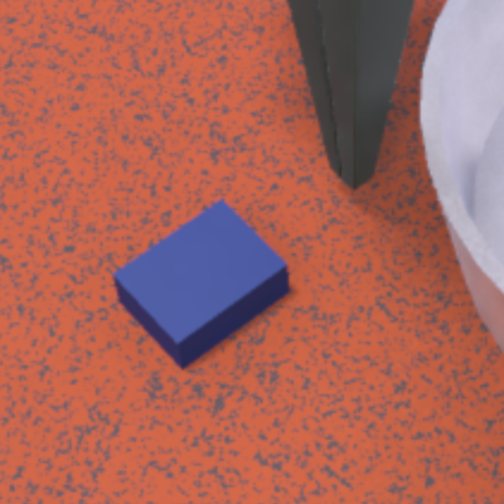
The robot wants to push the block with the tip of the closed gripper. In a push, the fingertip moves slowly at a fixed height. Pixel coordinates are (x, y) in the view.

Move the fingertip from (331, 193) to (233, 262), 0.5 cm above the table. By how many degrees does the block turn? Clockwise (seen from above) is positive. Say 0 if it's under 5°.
0
